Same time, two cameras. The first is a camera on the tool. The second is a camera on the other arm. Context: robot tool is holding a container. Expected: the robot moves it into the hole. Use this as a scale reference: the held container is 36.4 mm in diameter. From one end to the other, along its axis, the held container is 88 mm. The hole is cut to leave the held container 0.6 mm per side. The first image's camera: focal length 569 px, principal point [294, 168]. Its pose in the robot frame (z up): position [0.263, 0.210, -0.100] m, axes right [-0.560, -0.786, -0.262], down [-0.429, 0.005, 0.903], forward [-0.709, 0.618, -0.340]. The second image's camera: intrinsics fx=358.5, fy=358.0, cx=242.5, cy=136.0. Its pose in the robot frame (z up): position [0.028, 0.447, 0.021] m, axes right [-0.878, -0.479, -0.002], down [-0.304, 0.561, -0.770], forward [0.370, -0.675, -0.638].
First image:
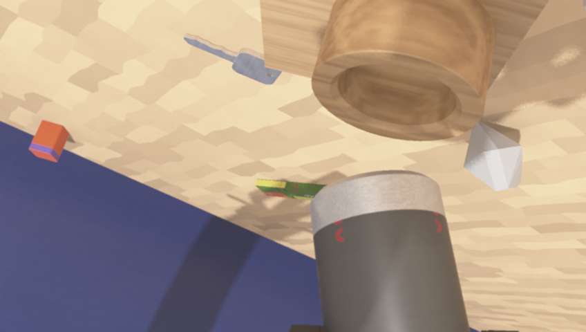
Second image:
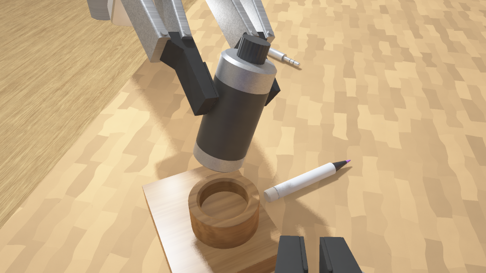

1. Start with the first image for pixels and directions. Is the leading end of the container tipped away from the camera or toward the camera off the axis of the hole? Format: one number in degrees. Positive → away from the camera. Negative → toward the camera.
1
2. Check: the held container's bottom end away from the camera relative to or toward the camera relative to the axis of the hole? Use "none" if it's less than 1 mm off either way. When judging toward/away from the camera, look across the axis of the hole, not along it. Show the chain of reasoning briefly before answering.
The first image: leading end at [372, 192], hole at [394, 101]
The second image: leading end at [217, 158], hole at [223, 197]
Let g be the gap along the axis, d the offset away from the first image's camera, and s the offset to the right in the first image
s ≈ 0.0 mm
In the first image it looks 25.9 mm out along the axis: 0.88 g + 0.48 d = 25.9
In the second image it looks 27.6 mm out along the axis: 0.65 g - 0.69 d + 0.31 s = 27.6
Solving: g = 33.9 mm, d = -8.1 mm
So: toward
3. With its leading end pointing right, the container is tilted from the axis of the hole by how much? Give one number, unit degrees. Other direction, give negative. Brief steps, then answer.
Leading end at [372, 192]
30 mm back along its center line: [390, 299]
If it were straight, that would be at [348, 297]
The difference has a component of 41.3 px right
At about 3.87 px/mm, that's 41.3 / 3.87 = 10.7 mm
Its back end leans asin(10.7 / 30) = 21° that way, so its leading end points left
So: -21
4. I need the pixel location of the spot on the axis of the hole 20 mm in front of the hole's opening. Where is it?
[380, 158]
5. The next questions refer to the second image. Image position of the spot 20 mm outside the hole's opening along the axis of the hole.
[222, 179]
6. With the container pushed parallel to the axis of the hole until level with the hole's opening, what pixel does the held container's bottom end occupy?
[219, 190]
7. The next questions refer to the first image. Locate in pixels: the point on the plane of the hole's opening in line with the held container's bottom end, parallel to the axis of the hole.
[396, 89]
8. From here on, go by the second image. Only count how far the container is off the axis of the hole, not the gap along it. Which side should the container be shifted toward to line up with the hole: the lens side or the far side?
the lens side
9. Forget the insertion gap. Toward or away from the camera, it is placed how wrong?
Too far away from the camera
